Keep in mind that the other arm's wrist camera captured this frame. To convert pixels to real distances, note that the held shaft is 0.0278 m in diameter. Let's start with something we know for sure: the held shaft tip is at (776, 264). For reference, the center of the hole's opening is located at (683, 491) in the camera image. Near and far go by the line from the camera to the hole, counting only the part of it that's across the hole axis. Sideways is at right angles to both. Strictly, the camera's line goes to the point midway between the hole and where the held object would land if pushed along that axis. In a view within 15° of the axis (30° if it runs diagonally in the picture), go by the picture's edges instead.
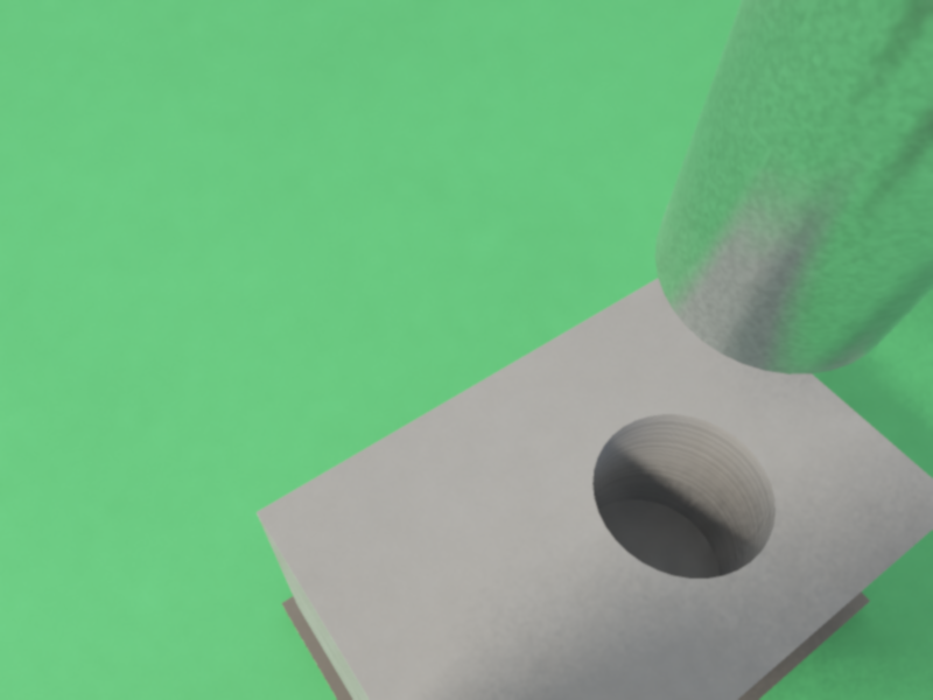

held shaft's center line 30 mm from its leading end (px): (902, 64)
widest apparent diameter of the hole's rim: 190 px
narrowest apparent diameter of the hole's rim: 156 px
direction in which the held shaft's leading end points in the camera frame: [0.00, 0.44, 0.90]
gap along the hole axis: 45.0 mm
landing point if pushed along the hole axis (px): (684, 456)
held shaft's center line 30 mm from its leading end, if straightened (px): (892, 23)
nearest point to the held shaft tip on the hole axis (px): (778, 305)
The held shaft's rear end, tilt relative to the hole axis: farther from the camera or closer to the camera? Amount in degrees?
closer, 9.1°
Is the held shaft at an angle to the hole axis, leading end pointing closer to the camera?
no
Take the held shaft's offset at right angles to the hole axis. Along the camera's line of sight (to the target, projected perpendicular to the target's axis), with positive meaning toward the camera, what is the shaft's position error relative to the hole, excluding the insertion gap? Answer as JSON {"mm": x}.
{"mm": -5.8}
